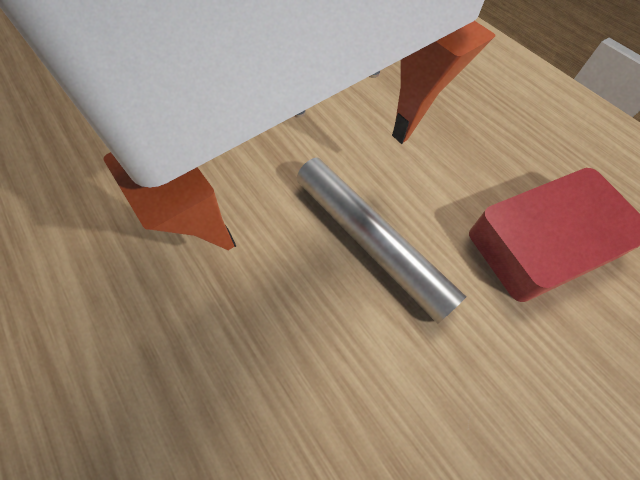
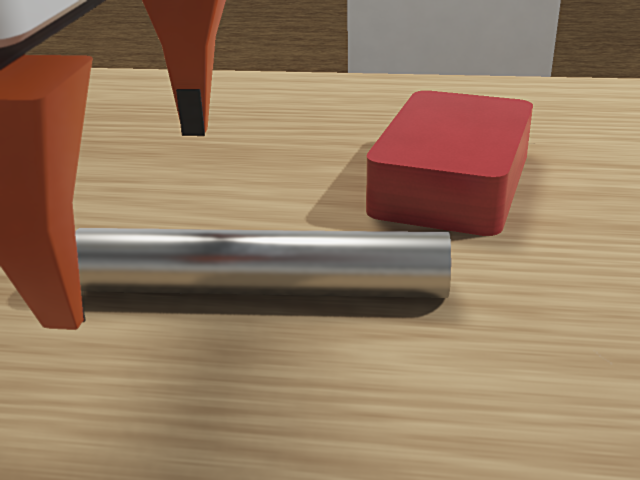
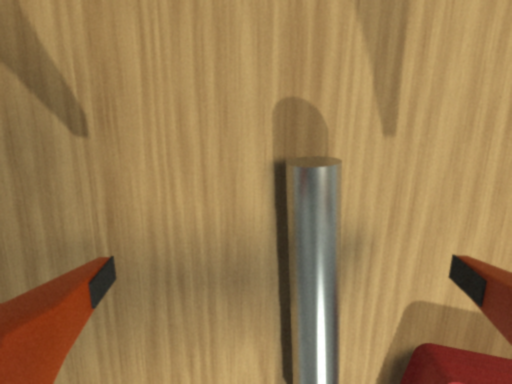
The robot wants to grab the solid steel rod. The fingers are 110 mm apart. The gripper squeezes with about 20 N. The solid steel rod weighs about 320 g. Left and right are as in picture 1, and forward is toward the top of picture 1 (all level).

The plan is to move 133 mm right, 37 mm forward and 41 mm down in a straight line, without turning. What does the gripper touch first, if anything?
The solid steel rod
